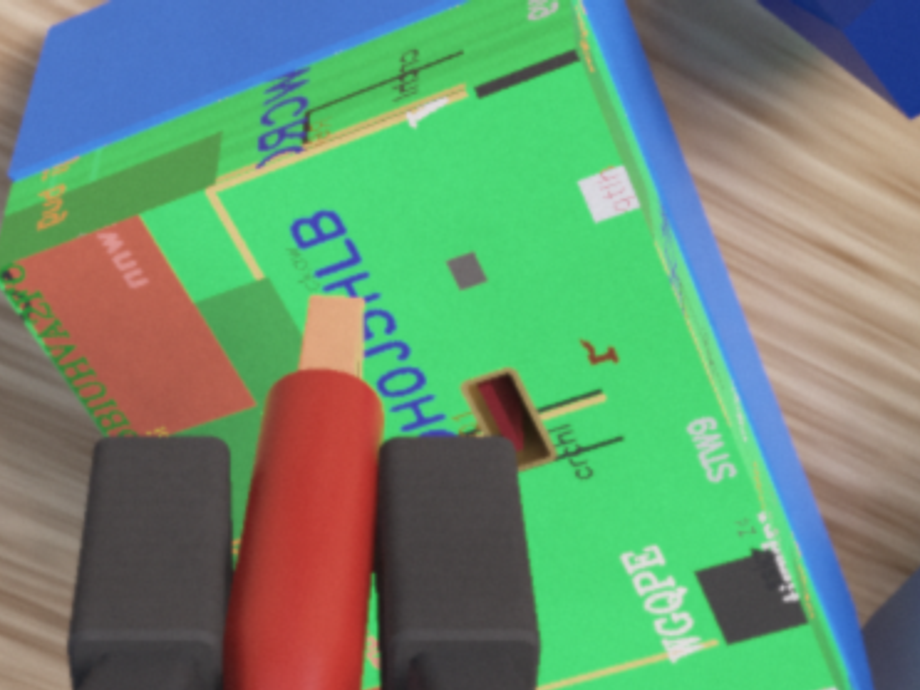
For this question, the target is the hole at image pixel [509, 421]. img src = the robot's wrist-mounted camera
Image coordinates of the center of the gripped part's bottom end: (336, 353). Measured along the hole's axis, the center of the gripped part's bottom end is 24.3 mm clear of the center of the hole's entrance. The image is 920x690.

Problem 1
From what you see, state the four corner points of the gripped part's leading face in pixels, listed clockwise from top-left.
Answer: (309, 293), (364, 296), (361, 411), (309, 408)
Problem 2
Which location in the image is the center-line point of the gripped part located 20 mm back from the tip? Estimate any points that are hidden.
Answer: (315, 510)
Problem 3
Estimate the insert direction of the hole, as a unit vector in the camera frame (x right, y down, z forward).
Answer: [0.04, -0.70, 0.71]
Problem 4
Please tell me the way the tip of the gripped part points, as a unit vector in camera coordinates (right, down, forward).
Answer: [0.09, -0.68, 0.73]
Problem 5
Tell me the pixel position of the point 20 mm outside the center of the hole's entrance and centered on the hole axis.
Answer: (516, 557)
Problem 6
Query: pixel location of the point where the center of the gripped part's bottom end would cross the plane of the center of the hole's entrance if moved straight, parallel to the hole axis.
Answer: (344, 191)
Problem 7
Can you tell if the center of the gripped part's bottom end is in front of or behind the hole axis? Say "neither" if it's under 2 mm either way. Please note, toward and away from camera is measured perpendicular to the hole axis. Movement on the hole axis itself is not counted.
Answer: In front
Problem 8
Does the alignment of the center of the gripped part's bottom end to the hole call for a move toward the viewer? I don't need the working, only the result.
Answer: No
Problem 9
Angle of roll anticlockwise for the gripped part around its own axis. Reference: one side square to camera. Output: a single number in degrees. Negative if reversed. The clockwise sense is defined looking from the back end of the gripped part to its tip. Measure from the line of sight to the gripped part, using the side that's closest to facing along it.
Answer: 6
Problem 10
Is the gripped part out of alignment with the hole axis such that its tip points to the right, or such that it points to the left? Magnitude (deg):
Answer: 3° right
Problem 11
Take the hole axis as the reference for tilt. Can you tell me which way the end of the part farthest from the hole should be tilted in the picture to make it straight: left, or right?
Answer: Right
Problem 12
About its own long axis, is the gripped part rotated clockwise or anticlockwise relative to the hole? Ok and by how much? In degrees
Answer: 25° clockwise
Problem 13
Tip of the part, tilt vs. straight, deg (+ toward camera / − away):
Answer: -2°
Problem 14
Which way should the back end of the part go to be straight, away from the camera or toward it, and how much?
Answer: Away from the camera, 2 degrees.
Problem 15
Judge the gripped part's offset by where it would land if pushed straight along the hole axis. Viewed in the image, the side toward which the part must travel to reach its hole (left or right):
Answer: Right
